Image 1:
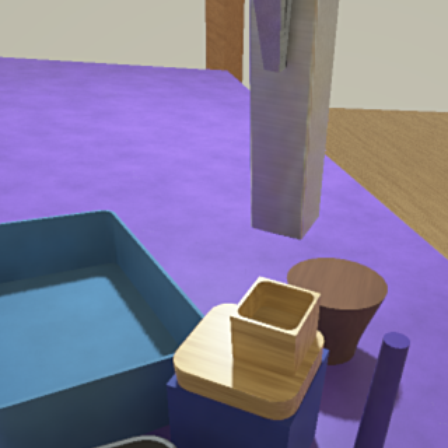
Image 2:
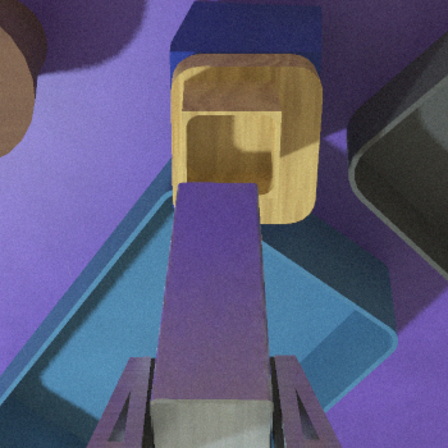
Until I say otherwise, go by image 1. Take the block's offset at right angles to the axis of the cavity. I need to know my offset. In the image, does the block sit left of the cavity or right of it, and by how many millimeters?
Right of it, 3.1 mm

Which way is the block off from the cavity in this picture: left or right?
right

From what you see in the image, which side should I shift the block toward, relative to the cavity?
The left

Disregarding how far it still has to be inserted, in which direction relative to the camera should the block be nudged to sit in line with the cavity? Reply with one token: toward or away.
toward

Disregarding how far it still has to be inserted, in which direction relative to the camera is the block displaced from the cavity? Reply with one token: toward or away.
away
